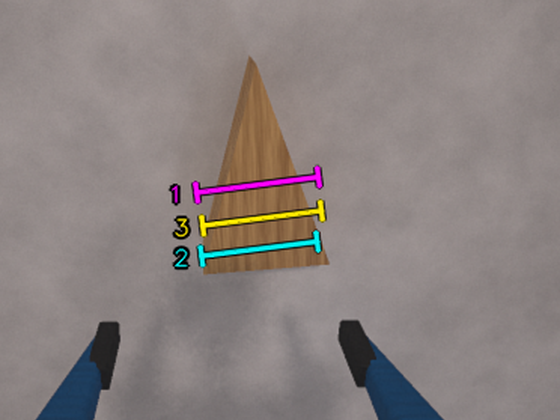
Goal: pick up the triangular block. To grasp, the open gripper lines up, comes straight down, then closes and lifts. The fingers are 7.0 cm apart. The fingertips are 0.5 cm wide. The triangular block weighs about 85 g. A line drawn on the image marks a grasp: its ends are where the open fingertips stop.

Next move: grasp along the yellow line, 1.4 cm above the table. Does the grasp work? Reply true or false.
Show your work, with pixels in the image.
Open fingertips: (202, 225) and (321, 210)
Way in: clear.
The fingers overlap it by 2.1 cm from their tips.
Width at the pads: 5.9 cm
Once gripped, the pads press on it about 15° from head-on.
Weight: about 85 g
Center of mass: (259, 194), 1.7 cm horizontally from the middle of where it's gripped
The pads can hold that.
Answer: true
